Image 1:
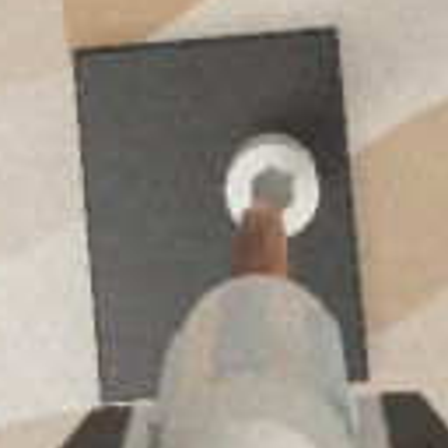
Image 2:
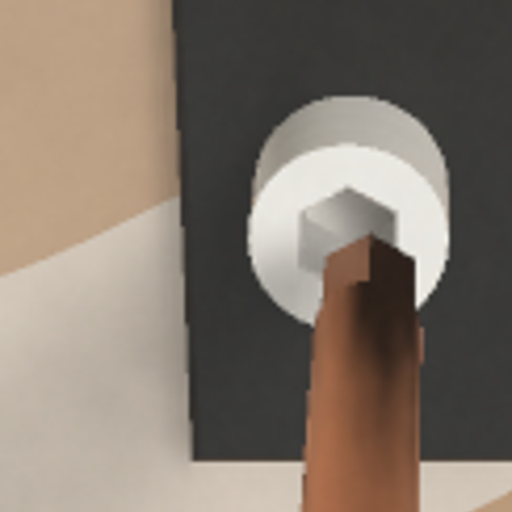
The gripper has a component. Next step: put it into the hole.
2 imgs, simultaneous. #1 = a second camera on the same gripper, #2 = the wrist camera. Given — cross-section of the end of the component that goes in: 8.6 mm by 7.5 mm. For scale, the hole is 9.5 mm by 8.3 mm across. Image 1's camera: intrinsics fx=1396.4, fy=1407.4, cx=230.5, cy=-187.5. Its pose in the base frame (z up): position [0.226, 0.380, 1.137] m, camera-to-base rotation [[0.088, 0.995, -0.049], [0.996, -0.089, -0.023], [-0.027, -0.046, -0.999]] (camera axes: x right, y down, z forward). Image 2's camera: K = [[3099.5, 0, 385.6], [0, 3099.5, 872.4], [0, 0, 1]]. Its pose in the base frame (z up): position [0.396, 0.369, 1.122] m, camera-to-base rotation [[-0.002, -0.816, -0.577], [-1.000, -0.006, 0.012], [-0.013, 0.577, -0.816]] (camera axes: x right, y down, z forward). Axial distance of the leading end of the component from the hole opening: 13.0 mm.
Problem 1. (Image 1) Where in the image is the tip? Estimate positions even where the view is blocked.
[262, 221]

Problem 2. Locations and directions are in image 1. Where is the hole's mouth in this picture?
[272, 191]

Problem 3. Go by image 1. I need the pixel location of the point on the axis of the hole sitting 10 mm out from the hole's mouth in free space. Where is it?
[272, 203]

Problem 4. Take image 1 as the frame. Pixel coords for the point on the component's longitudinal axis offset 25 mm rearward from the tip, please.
[261, 259]

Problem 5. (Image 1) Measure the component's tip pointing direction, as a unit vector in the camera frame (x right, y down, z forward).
[0.03, 0.05, 1.00]

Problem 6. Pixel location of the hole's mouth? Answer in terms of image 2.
[348, 240]

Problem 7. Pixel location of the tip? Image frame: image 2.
[369, 278]

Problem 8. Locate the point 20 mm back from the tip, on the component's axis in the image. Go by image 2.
[365, 386]

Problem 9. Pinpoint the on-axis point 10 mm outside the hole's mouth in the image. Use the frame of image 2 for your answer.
[345, 288]

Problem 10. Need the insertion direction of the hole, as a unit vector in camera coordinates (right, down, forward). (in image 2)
[0.01, -0.58, 0.82]

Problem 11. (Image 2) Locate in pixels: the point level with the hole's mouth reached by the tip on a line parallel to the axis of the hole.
[372, 215]

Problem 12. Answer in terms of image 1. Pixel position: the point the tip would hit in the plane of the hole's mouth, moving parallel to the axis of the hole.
[262, 204]

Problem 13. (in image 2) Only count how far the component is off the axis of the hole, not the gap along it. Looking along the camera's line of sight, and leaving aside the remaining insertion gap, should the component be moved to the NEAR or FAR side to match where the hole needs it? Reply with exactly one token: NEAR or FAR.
FAR
